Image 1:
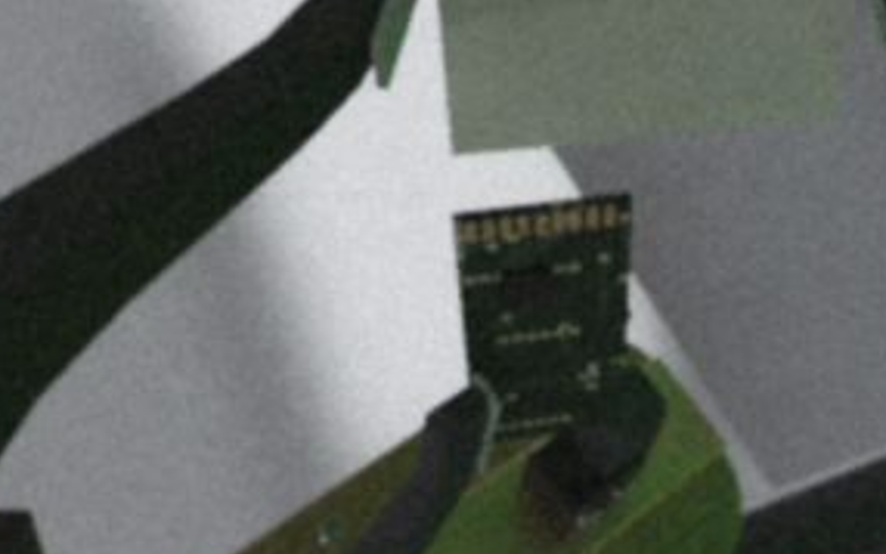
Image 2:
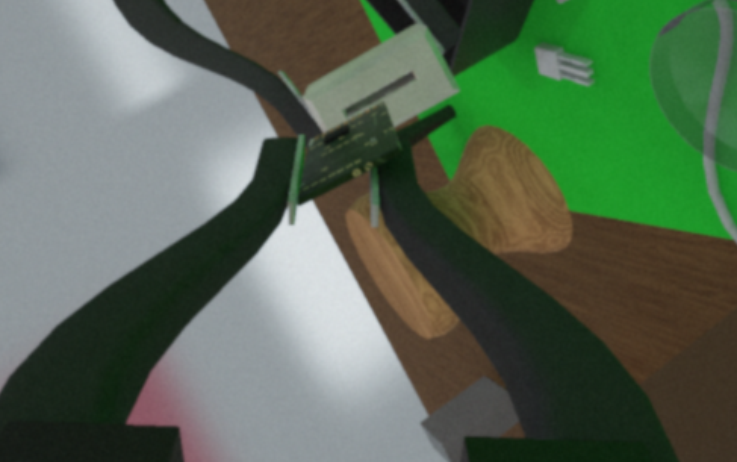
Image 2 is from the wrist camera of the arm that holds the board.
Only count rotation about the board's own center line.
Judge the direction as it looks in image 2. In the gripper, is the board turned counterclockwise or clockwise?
Counterclockwise

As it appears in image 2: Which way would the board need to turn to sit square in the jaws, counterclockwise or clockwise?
Clockwise

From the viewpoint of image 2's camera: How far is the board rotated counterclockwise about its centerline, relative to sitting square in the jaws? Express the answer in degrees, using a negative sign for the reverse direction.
+29

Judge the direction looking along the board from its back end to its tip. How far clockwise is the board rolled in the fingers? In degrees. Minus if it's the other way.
-29
